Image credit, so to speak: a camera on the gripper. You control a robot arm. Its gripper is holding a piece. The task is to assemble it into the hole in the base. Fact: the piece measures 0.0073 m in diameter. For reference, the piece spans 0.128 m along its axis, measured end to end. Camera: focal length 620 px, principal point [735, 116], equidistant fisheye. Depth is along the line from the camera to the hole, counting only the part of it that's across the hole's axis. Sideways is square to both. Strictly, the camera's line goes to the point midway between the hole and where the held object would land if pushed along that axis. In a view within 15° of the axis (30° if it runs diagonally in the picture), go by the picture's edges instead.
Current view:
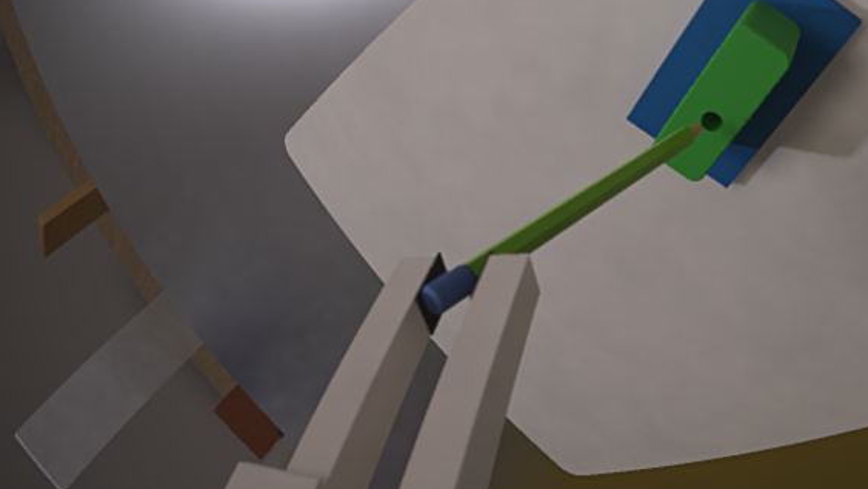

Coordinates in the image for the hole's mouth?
[711, 121]

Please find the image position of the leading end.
[704, 124]

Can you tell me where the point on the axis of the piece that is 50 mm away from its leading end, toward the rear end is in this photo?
[626, 174]

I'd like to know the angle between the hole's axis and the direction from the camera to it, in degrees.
29°

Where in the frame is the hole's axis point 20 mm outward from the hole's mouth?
[698, 145]

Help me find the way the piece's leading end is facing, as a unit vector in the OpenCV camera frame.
[0.44, -0.30, 0.85]

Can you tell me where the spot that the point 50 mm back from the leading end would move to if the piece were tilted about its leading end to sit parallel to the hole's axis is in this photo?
[665, 195]

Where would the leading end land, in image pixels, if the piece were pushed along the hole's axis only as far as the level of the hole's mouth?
[710, 114]

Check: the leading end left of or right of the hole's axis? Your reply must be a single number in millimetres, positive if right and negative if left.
-1.8

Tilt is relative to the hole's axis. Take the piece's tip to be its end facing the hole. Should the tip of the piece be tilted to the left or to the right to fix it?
The tip should be tilted to the left.

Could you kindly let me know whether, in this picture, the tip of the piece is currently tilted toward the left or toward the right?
The tip is tilted toward the right.

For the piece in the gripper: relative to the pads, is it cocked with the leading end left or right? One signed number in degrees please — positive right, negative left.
29

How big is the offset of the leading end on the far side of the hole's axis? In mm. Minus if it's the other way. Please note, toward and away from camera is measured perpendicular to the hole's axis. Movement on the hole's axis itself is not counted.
-2.4
